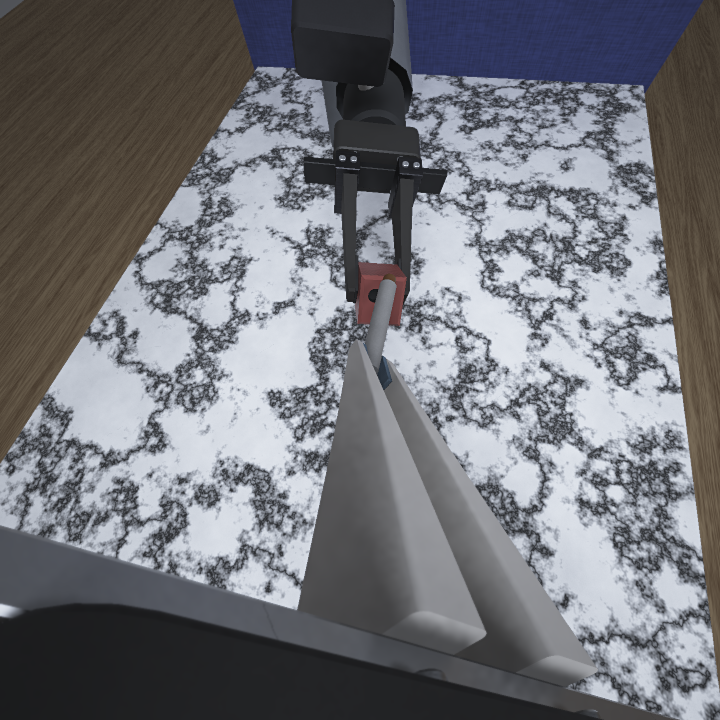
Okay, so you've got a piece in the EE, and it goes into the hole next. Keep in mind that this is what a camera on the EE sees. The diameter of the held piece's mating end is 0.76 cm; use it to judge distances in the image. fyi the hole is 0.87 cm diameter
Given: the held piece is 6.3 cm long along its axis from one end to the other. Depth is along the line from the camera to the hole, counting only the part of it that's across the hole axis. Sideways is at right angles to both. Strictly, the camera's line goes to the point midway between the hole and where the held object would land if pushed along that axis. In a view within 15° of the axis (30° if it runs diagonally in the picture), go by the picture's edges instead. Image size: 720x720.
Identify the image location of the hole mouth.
x=375, y=295
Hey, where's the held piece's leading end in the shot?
x=389, y=278
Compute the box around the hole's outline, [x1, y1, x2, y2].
[368, 288, 382, 302]
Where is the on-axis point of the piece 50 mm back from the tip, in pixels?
x=373, y=347
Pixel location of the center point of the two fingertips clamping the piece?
x=370, y=354
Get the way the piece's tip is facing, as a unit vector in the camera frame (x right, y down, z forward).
[0.21, -0.82, 0.54]
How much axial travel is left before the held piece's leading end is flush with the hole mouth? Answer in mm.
2 mm
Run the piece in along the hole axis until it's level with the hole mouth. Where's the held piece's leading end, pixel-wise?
x=389, y=277
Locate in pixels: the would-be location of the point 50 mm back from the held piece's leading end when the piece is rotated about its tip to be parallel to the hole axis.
x=406, y=307
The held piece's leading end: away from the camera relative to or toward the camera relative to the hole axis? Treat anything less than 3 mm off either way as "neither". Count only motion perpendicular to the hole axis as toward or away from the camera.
Toward
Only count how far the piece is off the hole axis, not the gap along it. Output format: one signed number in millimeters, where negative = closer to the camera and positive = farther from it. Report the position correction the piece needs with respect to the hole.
6
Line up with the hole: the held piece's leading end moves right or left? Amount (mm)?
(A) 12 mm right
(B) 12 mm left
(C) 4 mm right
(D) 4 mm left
B
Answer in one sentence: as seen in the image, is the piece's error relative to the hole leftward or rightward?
Its error is rightward.
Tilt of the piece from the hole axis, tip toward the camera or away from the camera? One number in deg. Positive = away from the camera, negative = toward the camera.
-20
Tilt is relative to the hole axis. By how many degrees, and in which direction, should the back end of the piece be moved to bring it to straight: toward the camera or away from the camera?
20°, toward the camera
